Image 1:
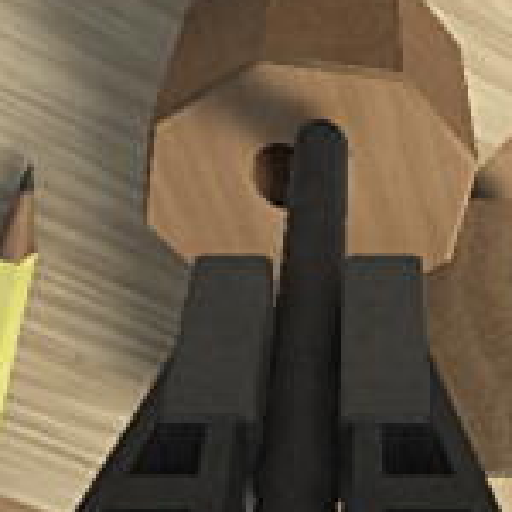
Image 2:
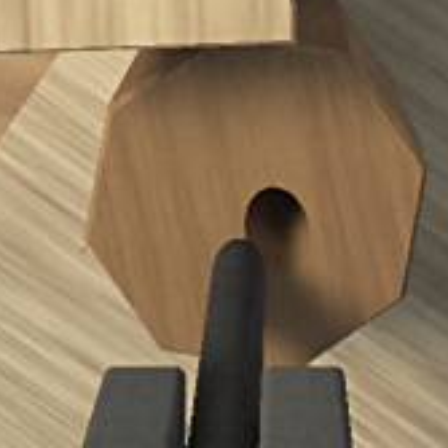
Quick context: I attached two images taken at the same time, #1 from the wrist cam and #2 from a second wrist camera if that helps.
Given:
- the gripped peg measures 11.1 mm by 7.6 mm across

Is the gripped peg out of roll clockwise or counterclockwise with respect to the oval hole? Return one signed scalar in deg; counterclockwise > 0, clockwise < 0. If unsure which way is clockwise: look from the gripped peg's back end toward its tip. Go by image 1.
-12

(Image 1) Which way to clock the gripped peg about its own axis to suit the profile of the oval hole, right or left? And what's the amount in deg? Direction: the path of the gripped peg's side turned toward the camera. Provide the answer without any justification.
Left, 12 degrees

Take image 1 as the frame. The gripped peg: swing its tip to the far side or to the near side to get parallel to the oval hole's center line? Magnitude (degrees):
0 degrees

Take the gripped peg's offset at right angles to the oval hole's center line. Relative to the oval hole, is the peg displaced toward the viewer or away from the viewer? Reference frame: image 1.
Toward the viewer

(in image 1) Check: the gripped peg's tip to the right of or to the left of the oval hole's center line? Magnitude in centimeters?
Right, 0.47 cm
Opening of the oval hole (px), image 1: [284, 177]
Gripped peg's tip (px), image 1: [321, 151]
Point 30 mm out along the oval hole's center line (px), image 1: [261, 375]
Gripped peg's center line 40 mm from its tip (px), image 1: [301, 442]
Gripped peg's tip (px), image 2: [238, 277]
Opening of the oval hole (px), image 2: [277, 231]
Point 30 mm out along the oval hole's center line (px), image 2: [276, 427]
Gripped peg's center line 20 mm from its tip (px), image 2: [228, 405]
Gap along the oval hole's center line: 0.11 cm
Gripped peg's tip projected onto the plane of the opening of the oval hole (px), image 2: [239, 272]
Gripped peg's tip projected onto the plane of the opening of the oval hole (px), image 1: [321, 145]

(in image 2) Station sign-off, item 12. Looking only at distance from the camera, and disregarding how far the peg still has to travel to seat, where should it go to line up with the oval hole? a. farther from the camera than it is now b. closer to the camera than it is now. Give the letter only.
b

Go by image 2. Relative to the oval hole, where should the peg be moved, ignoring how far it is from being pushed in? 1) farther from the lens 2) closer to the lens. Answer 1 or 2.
2

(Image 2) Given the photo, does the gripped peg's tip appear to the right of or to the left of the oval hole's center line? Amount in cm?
Left, 0.51 cm

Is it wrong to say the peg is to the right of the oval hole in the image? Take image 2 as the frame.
Yes
